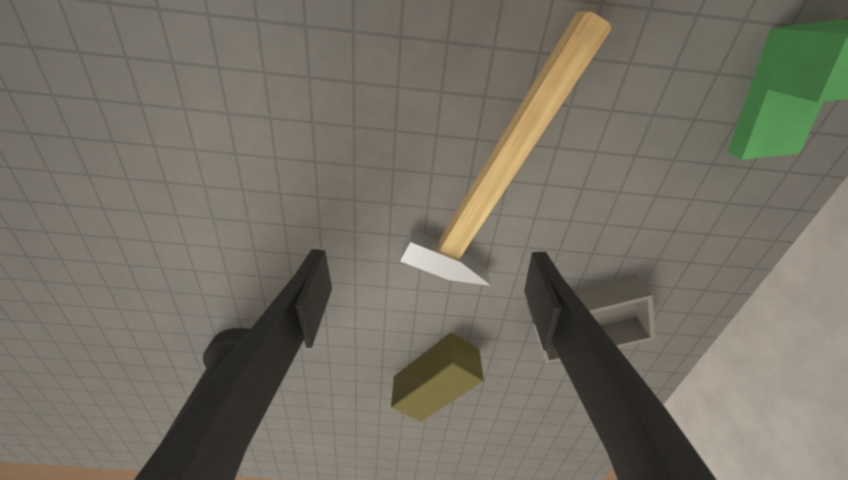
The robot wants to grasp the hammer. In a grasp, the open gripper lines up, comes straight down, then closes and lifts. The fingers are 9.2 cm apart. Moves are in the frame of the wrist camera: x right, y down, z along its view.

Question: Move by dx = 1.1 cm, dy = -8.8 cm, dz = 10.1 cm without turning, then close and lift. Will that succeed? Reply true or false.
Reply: false
